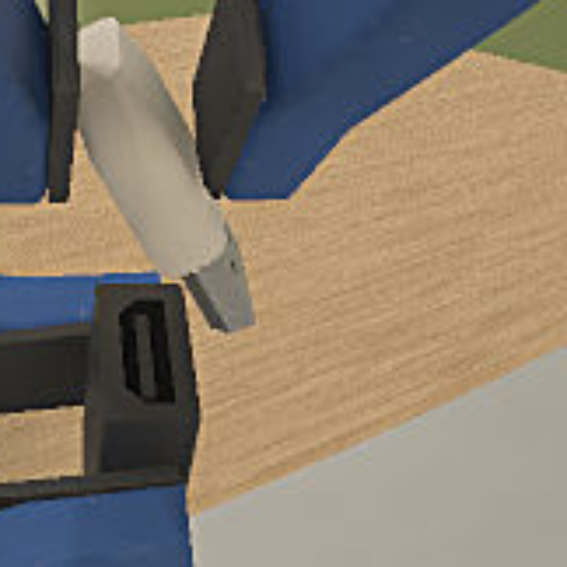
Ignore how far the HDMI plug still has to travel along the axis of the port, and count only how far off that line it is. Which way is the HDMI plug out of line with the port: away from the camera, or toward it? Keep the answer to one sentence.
It is out of line away from the camera.
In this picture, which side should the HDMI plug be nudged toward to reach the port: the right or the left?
It should be nudged toward the left.
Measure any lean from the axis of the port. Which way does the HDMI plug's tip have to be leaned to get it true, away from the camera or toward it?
Away
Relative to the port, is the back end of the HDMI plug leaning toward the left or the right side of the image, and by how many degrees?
Toward the left side, 32 degrees
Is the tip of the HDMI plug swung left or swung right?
It's swung right.
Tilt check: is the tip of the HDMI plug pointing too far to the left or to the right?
right
